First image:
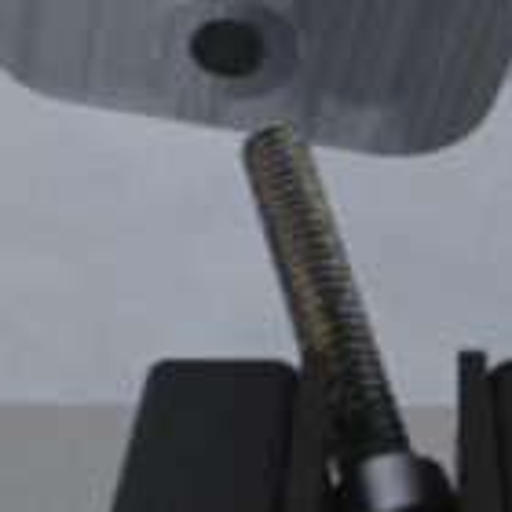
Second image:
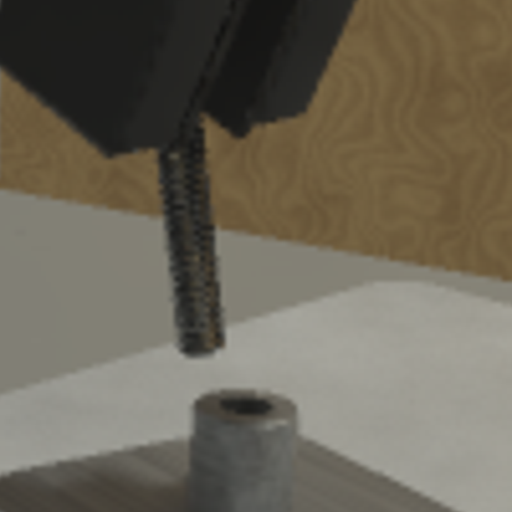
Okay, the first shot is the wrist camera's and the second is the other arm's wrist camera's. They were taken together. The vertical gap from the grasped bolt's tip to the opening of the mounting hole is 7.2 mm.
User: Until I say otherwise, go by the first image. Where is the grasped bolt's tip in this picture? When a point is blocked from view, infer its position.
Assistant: [272, 144]
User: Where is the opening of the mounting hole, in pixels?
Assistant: [227, 48]
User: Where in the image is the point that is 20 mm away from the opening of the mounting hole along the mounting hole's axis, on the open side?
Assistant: [210, 219]
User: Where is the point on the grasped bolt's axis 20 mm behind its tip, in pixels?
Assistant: [328, 317]
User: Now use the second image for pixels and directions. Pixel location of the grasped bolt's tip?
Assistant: [201, 347]
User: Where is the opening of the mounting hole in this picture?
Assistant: [246, 405]
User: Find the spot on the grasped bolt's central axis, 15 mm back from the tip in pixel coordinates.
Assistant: [190, 238]
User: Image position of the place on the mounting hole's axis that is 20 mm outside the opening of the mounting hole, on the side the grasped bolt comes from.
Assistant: [259, 248]
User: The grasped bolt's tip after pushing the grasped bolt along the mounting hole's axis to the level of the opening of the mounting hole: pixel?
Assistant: [197, 403]
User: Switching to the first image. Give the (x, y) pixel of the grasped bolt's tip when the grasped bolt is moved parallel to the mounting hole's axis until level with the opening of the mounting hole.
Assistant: [276, 87]
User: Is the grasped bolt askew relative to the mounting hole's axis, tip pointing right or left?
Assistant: Left
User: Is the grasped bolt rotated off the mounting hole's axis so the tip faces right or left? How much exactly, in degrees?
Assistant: 15 deg left
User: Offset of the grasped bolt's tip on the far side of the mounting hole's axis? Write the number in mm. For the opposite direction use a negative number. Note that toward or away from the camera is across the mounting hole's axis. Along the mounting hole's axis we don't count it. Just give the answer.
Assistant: 4.0
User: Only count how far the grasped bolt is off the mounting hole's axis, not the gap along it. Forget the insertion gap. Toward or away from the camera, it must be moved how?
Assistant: Toward the camera
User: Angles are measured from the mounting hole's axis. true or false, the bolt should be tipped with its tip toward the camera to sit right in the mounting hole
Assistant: true
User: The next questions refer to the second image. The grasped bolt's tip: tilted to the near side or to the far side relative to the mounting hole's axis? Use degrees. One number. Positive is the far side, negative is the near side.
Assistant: 13
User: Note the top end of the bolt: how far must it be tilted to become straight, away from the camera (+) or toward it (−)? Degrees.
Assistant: 13°
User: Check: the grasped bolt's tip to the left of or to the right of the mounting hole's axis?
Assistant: Left
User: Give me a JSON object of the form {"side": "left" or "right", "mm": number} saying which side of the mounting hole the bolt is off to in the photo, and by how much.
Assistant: {"side": "left", "mm": 6.0}
